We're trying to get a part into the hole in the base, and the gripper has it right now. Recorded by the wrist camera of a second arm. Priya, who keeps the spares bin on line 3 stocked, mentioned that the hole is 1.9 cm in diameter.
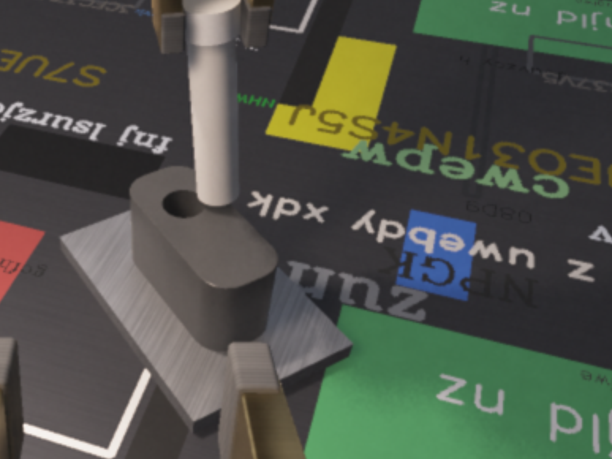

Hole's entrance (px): (183, 203)
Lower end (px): (218, 194)
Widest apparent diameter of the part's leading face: 37 px
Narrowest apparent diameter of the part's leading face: 23 px
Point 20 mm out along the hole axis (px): (185, 166)
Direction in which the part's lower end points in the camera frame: [0.12, 0.68, 0.72]
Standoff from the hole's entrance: 2.9 mm
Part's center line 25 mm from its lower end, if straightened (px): (222, 146)
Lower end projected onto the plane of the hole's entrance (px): (217, 199)
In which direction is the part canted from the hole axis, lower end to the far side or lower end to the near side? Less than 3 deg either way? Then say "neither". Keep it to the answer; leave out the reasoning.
neither
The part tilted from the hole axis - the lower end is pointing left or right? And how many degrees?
6.0 deg right
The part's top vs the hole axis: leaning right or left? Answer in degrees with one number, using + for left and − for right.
6.0
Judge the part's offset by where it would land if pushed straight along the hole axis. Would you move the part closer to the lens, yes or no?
Yes
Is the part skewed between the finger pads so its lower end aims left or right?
Right
